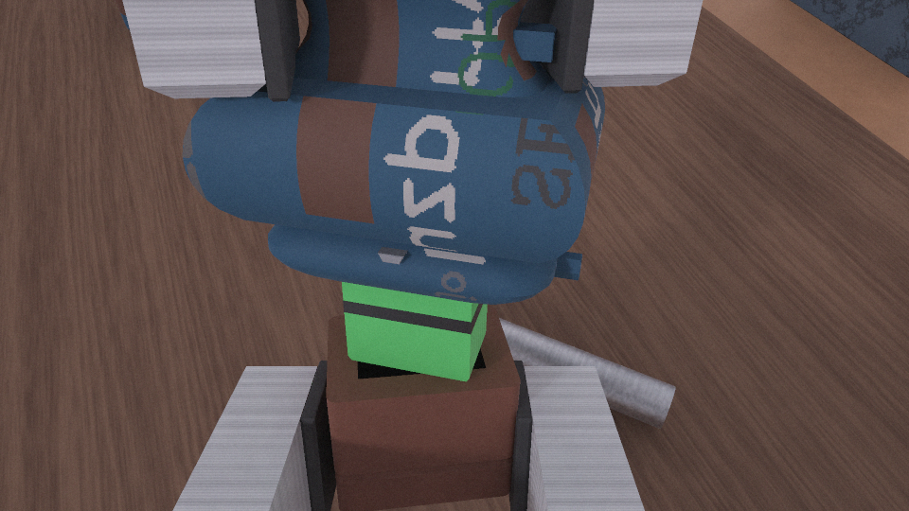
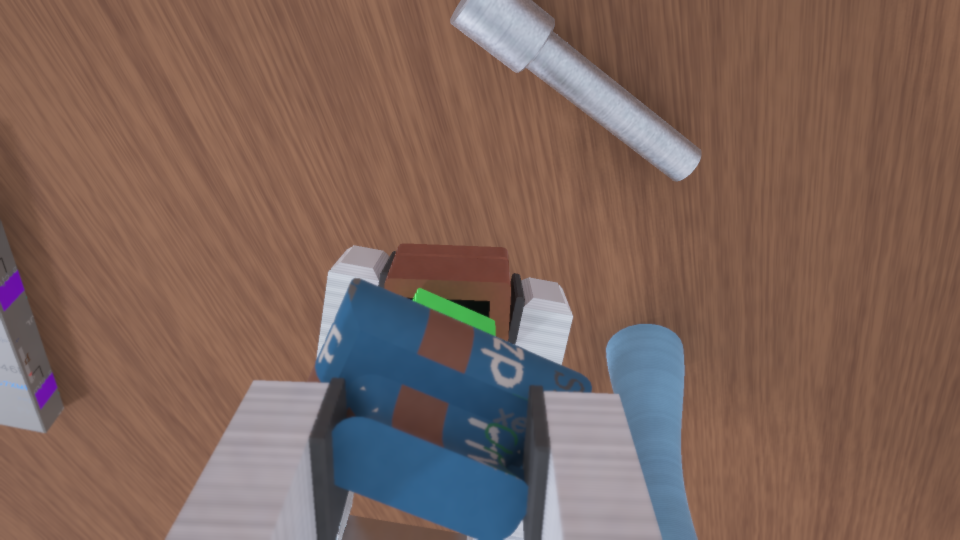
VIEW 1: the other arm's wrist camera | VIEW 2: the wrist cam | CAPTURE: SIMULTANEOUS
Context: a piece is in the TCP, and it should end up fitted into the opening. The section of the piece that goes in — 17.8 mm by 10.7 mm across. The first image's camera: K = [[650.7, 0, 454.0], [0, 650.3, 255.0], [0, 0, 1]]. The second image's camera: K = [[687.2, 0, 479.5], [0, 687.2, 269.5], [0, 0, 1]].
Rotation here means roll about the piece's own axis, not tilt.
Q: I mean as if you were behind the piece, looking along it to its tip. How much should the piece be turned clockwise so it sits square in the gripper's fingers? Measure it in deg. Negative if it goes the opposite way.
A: -23.2

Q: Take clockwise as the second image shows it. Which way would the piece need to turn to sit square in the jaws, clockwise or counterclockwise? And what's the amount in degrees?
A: counterclockwise, 23.2°
